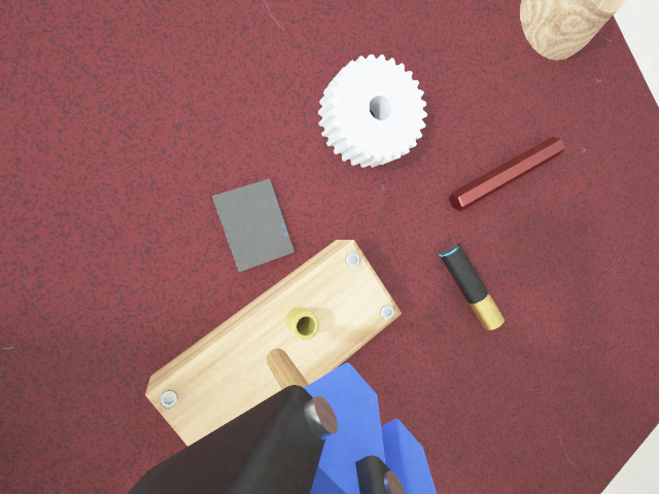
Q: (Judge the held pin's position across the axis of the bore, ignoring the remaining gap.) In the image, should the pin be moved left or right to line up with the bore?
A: Right

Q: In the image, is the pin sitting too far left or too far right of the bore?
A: Left

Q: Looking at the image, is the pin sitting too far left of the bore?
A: Yes

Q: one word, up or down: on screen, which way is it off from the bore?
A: down

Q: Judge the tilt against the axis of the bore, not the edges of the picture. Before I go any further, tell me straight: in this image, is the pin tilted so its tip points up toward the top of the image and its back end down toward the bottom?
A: Yes

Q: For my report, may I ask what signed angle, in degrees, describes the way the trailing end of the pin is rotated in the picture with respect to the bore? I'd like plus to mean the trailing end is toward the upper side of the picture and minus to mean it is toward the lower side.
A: -5.6°

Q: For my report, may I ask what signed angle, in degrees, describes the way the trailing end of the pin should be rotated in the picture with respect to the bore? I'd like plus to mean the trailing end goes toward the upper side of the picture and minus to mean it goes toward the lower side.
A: +5.6°

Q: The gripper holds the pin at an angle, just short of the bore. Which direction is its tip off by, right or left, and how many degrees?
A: Left, 2.7 degrees
